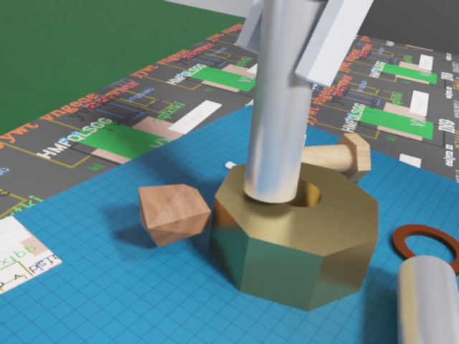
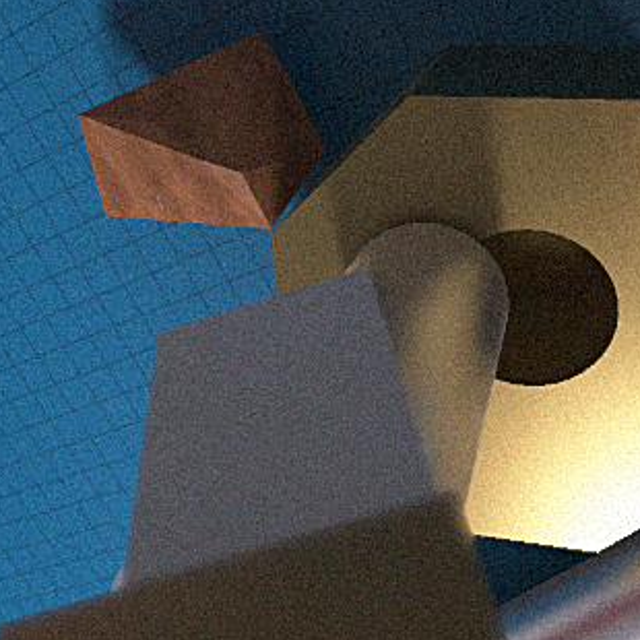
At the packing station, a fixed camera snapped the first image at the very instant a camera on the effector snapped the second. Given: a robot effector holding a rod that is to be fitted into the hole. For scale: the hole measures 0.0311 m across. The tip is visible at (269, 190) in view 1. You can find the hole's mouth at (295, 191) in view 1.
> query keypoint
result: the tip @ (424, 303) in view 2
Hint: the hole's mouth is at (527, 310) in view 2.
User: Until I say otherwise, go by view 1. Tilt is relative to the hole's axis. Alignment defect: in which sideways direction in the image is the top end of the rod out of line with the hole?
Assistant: Left
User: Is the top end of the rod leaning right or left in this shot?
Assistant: Left.
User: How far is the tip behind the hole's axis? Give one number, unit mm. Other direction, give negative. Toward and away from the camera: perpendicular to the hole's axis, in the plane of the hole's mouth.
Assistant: -10.5
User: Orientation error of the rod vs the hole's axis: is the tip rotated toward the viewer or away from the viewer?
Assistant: Toward
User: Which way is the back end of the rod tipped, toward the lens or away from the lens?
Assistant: Away from the lens
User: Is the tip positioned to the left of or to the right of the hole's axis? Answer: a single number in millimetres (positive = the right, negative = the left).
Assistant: -14.5
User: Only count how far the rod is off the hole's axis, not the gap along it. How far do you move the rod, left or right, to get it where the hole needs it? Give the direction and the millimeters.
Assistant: 14.5 mm right
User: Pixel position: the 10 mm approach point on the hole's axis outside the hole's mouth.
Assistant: (298, 177)
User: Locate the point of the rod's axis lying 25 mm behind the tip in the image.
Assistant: (275, 149)
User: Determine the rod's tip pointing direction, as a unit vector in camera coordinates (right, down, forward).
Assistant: [-0.09, 0.92, 0.39]
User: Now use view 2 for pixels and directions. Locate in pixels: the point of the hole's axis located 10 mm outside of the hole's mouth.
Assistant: (521, 336)
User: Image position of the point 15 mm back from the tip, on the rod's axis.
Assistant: (411, 331)
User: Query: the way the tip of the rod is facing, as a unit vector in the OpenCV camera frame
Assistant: [0.27, -0.36, 0.90]
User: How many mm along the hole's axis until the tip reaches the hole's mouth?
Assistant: 3.8 mm
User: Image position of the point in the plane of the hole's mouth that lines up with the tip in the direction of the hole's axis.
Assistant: (428, 294)
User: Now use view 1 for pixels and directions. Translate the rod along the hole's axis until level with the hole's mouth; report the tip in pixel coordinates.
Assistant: (268, 195)
